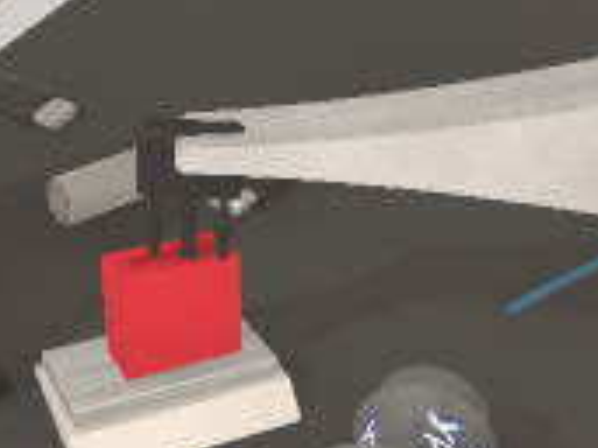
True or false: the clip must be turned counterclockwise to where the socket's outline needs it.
True
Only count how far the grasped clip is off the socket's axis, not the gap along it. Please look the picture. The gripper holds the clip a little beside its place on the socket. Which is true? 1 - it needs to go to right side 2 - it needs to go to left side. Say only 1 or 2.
2
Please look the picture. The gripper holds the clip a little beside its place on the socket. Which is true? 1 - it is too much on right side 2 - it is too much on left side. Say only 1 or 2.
1
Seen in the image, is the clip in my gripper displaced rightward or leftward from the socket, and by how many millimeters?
Rightward, 4.7 mm
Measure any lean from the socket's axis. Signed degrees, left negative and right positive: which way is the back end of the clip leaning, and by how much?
+2.9°
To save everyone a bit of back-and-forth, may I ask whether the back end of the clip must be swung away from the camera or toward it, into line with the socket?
Away
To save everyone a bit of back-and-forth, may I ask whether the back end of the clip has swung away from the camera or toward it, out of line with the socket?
Toward
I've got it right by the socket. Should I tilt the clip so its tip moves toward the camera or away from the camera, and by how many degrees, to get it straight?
Tip toward the camera, 9.0°
